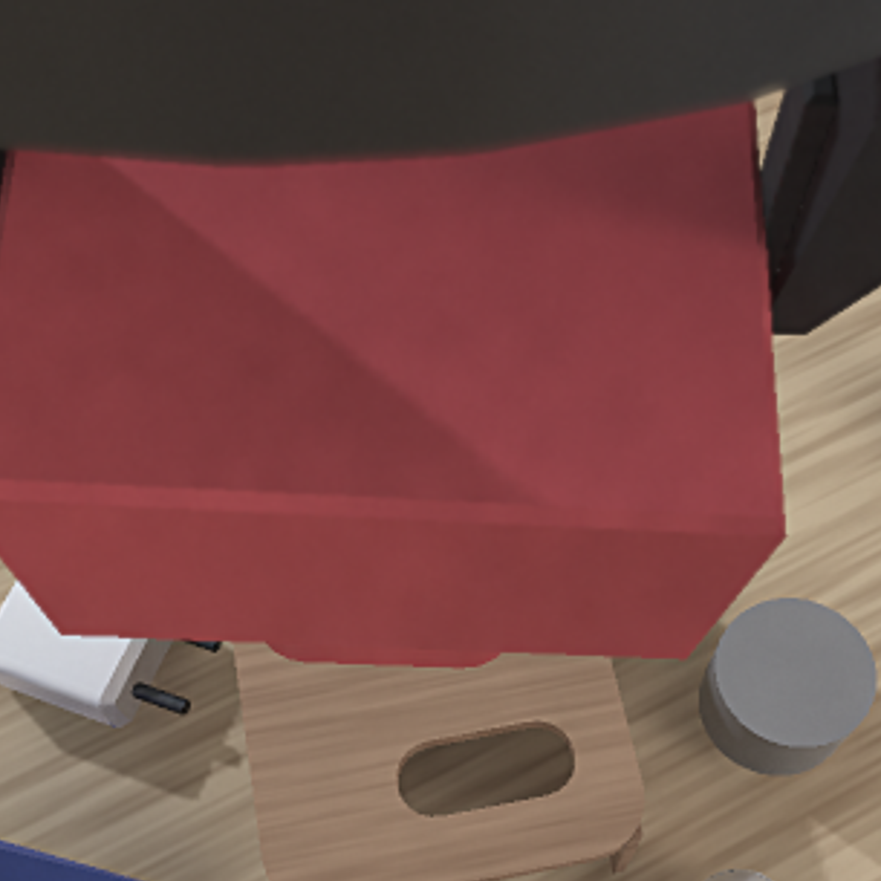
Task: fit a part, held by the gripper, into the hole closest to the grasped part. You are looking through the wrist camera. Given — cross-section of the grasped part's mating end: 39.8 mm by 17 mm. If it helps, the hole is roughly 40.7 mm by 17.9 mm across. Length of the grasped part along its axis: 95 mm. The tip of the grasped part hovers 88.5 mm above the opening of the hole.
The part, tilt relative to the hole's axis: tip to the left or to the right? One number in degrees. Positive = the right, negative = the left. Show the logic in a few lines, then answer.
Tip at (385, 614)
50 mm back along its center line: (388, 457)
If it were straight, that would be at (347, 429)
The difference has a component of 38.5 px to the right
At about 9.03 px/mm, that's 38.5 / 9.03 = 4.3 mm
Its upper end leans asin(4.3 / 50) = 5° that way, so its tip points to the left
Answer: -5
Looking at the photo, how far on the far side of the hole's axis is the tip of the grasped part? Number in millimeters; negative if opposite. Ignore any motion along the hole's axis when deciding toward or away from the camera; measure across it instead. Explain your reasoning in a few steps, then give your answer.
Tip at (385, 614), hole at (486, 768)
Gap along the axis ≈ 88.5 mm
Pushed straight in, it lands at (419, 777)
Its miss has a component of 2.0 px nearer to the camera
Scale that way ≈ 4.29 px/mm
Offset = 2.0 / 4.29 = 0.5 mm
Answer: -0.5
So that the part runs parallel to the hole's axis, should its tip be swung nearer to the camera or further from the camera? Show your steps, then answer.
Tip at (385, 614)
50 mm back along its center line: (388, 457)
If it were straight, that would be at (347, 429)
The difference has a component of 30.2 px nearer to the camera
At about 7.73 px/mm, that's 30.2 / 7.73 = 3.9 mm
Its upper end leans asin(3.9 / 50) = 4° that way, so its tip points further from the camera
Answer: nearer
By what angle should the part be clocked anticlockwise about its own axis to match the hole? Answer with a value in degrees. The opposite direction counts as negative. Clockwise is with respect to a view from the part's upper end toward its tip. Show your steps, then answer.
Across its tip, its midline runs from (263, 609) to (506, 619)
Matched to the hole, that would run from (264, 633) to (504, 596)
So it's rolled about 12° clockwise
Answer: 12
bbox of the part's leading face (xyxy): [262, 567, 506, 662]
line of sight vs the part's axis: 20 degrees
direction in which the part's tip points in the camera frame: [-0.08, 0.29, 0.95]
